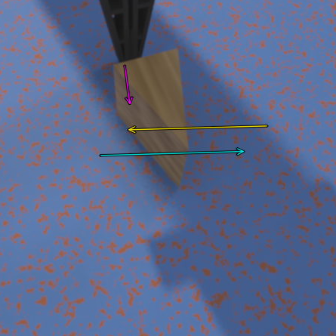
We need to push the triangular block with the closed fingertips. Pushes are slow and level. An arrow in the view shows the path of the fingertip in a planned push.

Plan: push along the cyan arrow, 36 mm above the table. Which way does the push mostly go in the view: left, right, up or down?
right

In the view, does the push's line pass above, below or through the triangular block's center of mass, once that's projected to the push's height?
Below it

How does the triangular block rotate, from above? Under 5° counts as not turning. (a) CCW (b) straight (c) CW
a
